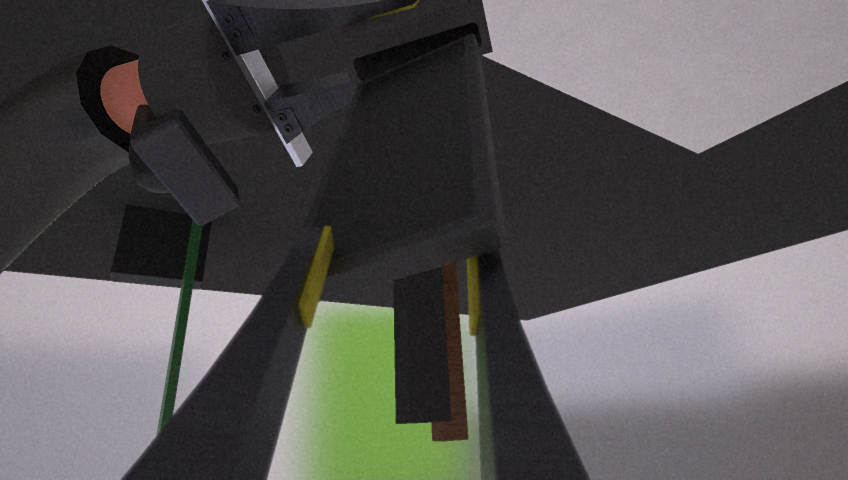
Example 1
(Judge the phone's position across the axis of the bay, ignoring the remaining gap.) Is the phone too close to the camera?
No.

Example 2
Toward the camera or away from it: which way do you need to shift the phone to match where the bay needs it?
Toward

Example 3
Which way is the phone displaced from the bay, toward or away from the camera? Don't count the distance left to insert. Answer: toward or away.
away

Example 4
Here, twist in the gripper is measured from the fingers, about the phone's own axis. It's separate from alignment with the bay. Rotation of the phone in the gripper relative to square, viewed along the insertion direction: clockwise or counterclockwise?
Counterclockwise

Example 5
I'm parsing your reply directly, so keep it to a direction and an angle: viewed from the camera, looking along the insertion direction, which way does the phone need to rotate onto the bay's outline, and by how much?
clockwise 7°

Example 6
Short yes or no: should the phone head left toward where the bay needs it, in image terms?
Yes
